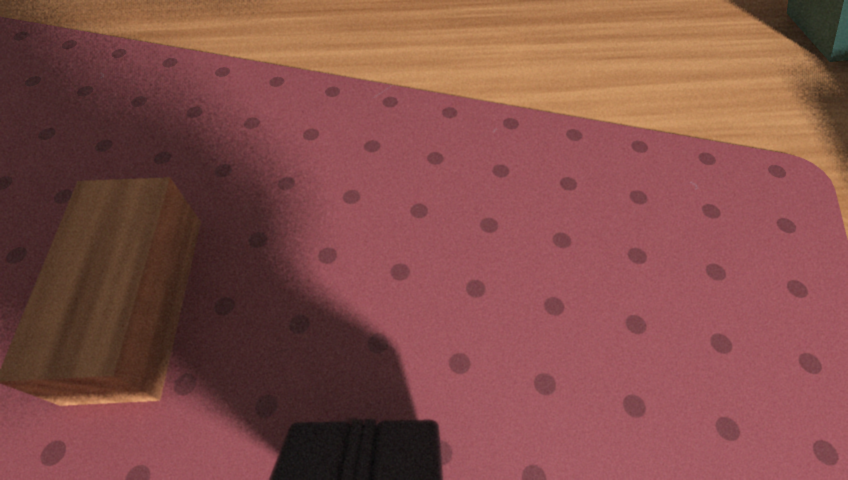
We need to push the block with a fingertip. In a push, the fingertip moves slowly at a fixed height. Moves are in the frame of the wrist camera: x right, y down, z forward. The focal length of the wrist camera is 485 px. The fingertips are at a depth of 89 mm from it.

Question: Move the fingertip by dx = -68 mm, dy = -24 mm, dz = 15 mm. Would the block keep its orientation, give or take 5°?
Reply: No.

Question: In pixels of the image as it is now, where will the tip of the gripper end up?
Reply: [53, 307]

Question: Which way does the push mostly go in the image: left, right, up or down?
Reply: left
